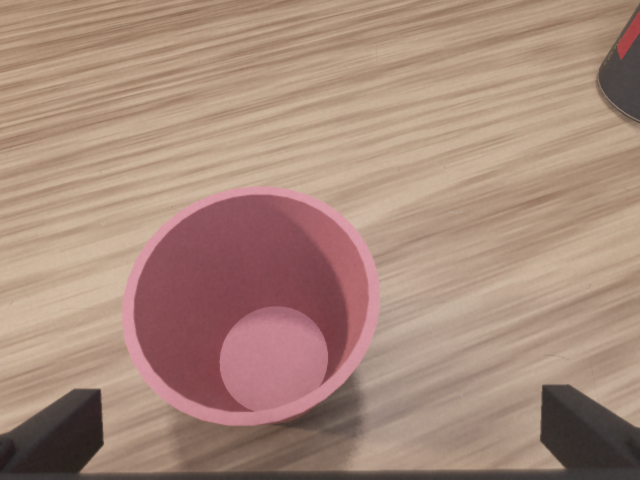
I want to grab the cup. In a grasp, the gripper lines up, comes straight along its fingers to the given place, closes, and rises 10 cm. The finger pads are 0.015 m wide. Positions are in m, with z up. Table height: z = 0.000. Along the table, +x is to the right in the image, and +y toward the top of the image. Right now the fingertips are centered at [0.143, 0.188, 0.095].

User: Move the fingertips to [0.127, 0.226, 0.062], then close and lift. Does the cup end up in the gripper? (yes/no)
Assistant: yes

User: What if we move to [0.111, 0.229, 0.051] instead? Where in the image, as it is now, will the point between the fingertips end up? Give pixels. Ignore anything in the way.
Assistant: [233, 317]

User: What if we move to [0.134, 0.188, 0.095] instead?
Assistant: [282, 415]

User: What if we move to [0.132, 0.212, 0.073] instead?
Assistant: [286, 347]

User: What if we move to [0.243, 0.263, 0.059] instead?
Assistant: [576, 227]

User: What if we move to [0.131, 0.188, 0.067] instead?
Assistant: [278, 431]

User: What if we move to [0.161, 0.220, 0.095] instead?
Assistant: [382, 294]

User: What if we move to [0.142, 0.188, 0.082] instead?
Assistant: [316, 423]

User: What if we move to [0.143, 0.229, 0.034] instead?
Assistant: [321, 333]
